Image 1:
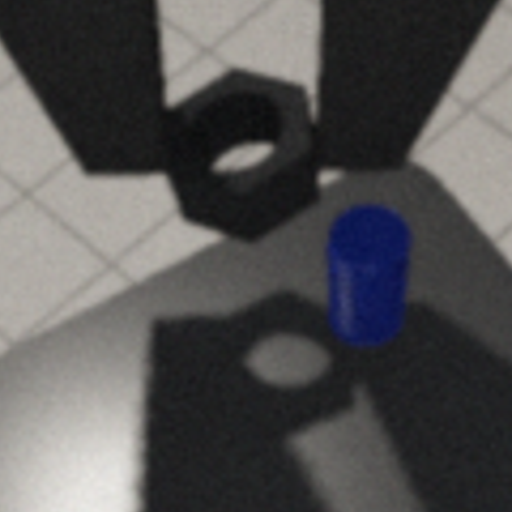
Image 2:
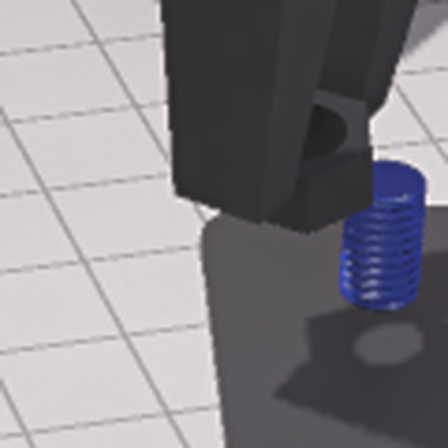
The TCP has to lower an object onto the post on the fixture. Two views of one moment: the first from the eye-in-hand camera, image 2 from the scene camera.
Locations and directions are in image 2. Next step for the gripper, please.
Swing the object's back end 4° right and 8° farther from the camera, pivoting on its leading end. Move the object 0.0079 m right and 0.0083 m farther from the camera. Then push it straight on.
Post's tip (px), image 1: (369, 235)
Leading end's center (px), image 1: (251, 182)
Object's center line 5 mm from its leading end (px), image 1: (240, 143)
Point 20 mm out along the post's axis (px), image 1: (377, 72)
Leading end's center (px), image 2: (302, 188)
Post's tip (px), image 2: (387, 178)
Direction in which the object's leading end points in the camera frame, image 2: [0.06, 0.74, 0.67]
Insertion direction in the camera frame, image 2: [-0.03, 0.82, 0.57]
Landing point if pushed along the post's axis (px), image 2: (300, 217)
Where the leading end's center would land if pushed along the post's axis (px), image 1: (253, 205)
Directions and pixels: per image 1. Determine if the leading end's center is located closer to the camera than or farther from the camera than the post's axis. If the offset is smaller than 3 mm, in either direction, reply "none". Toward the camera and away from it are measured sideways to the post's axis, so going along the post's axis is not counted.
Farther
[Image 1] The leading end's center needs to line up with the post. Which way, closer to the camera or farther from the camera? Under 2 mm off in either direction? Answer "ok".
Closer
